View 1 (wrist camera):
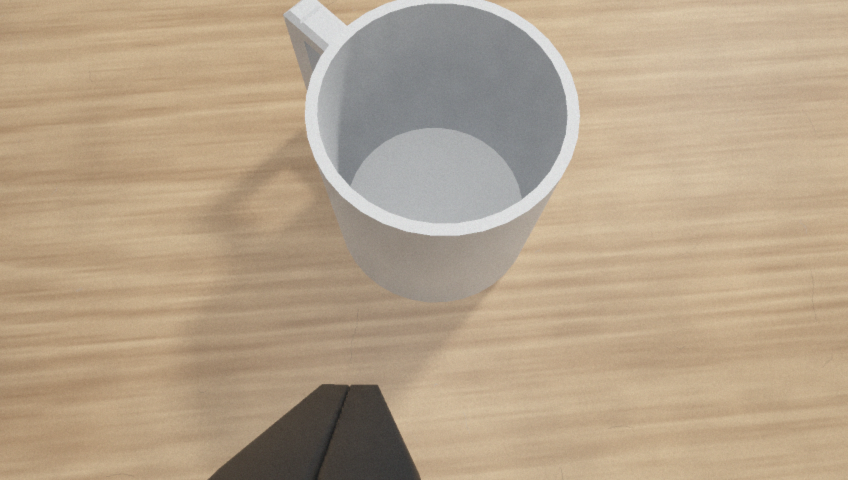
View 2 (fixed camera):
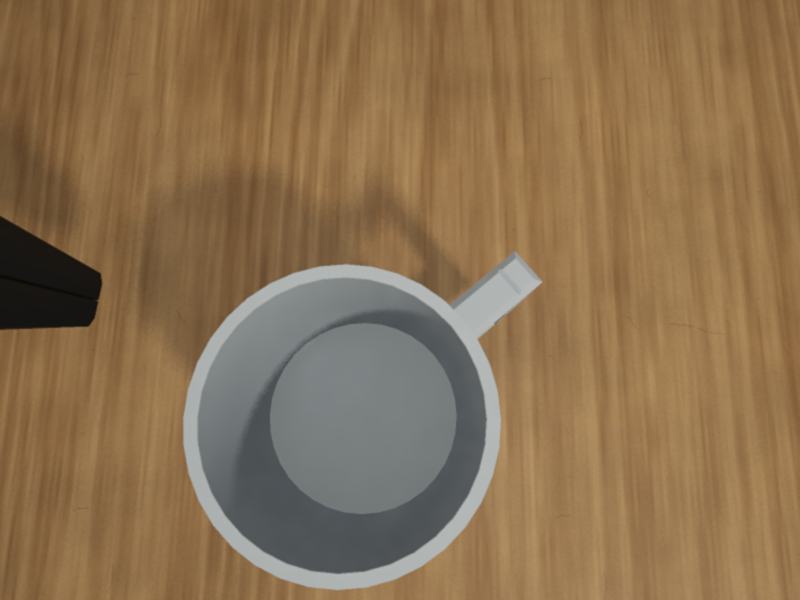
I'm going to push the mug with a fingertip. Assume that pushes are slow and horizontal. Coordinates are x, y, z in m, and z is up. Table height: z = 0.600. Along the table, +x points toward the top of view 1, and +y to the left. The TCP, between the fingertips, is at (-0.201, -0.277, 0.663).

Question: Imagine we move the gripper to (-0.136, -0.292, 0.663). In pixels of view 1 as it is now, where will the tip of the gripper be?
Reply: (405, 181)

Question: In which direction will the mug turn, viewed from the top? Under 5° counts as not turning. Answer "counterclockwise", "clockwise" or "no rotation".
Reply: no rotation

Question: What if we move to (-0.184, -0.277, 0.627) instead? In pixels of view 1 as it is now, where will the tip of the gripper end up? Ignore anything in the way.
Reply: (363, 351)

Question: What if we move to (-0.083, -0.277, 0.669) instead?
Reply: (361, 25)

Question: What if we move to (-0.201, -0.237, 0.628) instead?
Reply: (240, 404)

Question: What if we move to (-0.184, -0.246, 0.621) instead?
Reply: (276, 354)

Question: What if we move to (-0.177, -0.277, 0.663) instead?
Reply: (353, 309)

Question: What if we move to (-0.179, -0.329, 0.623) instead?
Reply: (512, 340)

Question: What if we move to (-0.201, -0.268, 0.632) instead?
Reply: (333, 401)

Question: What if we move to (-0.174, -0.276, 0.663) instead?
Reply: (352, 301)
